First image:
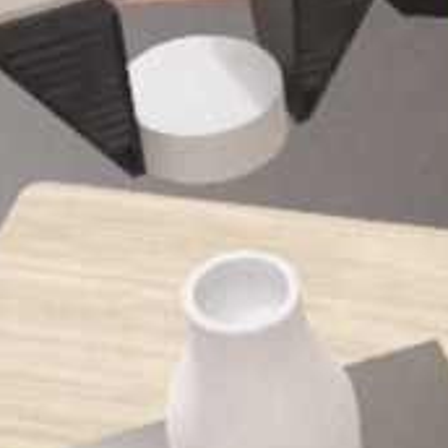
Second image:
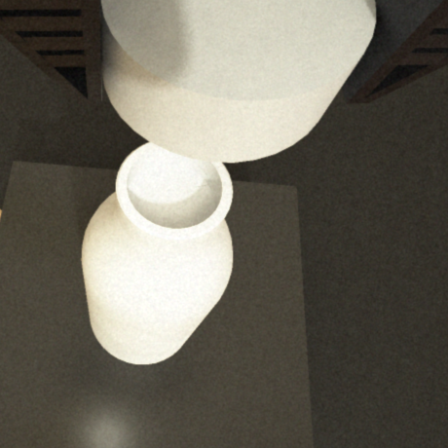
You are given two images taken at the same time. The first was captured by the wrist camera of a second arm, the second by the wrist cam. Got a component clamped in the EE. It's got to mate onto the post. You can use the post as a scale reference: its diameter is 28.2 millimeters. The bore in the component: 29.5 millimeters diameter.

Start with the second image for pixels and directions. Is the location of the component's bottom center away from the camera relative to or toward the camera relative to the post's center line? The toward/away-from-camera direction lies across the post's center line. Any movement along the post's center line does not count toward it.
toward
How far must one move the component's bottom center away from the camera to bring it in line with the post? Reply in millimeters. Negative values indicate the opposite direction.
4.2
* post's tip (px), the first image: (241, 290)
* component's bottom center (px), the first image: (208, 133)
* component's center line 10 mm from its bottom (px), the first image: (201, 94)
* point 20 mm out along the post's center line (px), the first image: (230, 226)
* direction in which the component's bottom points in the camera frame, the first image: [0.01, 0.65, 0.76]
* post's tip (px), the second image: (174, 185)
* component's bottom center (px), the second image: (214, 67)
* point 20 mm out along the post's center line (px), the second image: (187, 135)
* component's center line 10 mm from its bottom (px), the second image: (230, 12)
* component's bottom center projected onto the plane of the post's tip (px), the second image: (175, 201)
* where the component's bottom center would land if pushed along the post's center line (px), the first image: (233, 278)
